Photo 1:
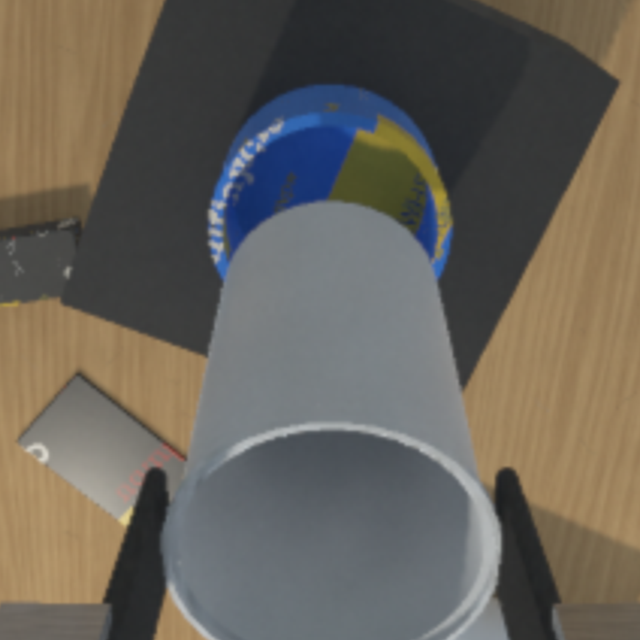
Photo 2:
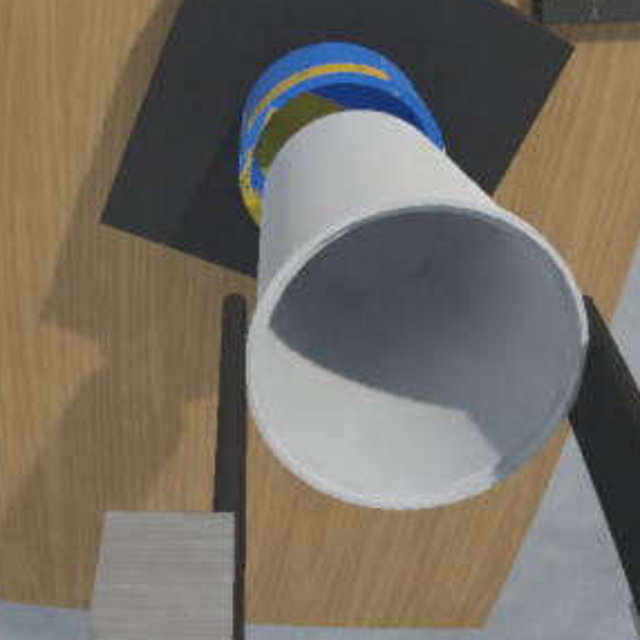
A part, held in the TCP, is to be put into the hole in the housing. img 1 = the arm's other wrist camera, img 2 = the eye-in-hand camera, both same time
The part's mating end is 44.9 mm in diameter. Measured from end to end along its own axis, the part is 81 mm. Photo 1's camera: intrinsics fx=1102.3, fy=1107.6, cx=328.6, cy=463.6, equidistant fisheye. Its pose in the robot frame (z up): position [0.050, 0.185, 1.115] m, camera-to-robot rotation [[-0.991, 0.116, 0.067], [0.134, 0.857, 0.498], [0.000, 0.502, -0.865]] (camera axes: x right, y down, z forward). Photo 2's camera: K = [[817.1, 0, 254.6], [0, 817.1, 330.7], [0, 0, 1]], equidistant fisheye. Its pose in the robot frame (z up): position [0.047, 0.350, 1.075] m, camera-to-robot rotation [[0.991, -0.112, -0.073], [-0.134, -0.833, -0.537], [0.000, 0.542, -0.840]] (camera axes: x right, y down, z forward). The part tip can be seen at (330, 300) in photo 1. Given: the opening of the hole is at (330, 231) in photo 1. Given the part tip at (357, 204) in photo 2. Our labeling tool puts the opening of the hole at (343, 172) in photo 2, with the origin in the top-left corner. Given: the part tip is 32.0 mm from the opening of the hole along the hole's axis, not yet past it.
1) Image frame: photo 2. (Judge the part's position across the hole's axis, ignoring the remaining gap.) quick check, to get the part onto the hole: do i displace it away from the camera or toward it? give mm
away from the camera, 4.5 mm

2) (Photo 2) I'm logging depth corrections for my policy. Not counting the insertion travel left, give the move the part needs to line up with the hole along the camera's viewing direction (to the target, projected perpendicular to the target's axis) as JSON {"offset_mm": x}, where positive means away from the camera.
{"offset_mm": 4.5}

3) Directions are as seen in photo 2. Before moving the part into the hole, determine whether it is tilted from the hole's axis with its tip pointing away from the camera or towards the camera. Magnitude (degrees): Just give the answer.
7° away

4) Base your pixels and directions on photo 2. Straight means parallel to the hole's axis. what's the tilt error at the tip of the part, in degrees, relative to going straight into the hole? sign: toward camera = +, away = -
-7°

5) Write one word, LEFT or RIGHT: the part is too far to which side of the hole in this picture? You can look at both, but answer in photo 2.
RIGHT

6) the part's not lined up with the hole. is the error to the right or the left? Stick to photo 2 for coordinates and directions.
to the right

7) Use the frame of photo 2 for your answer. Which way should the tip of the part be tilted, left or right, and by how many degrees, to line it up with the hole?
Right, 2 degrees

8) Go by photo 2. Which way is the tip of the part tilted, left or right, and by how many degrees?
Left, 2 degrees
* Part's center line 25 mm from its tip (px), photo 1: (330, 364)
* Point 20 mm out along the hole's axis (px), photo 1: (330, 259)
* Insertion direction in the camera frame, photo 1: [0.00, -0.50, 0.86]
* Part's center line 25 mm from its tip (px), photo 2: (372, 239)
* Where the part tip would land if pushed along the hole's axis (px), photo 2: (344, 156)
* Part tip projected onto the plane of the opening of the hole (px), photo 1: (330, 250)

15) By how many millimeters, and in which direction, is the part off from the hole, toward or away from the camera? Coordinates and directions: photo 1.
4.7 mm away from the camera

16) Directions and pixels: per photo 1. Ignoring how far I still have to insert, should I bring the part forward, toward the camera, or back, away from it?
I should bring it forward.
